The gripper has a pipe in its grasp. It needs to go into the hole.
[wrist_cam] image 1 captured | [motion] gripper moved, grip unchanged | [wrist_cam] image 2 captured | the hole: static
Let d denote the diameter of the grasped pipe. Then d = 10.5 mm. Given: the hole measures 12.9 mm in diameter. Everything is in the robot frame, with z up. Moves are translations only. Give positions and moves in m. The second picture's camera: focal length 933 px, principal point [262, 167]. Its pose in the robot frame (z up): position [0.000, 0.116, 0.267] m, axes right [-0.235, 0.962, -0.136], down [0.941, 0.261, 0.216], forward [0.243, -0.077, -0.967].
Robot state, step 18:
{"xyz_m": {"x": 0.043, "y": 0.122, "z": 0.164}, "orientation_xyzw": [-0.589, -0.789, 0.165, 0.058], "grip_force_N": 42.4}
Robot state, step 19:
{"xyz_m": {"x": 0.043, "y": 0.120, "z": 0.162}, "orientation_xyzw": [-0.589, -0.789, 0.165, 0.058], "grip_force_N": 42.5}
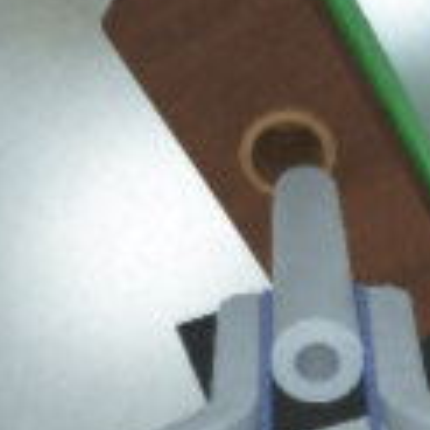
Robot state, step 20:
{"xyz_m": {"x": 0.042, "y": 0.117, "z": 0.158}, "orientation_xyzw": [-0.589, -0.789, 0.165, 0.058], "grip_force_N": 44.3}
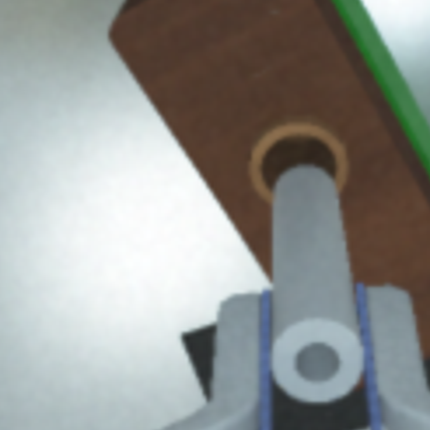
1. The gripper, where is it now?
{"x": 0.042, "y": 0.117, "z": 0.158}

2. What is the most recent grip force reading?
44.3 N

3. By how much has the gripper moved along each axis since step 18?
{"x": -0.001, "y": -0.005, "z": -0.006}
